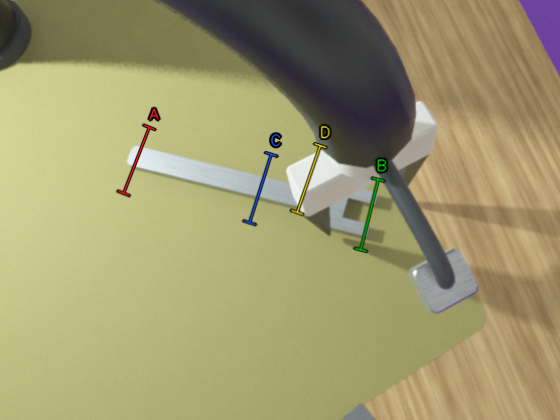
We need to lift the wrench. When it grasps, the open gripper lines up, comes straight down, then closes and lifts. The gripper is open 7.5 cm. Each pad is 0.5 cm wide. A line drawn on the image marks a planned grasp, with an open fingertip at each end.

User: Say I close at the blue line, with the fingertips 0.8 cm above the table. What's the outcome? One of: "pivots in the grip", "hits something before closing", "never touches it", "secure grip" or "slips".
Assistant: secure grip
